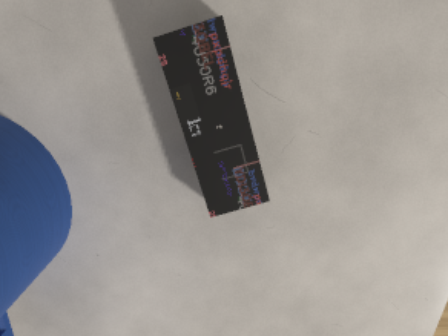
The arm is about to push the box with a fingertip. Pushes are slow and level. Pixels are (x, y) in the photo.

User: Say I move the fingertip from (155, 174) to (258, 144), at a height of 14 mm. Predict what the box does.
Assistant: It slides, and turns counterclockwise by about 45° (seen from above).
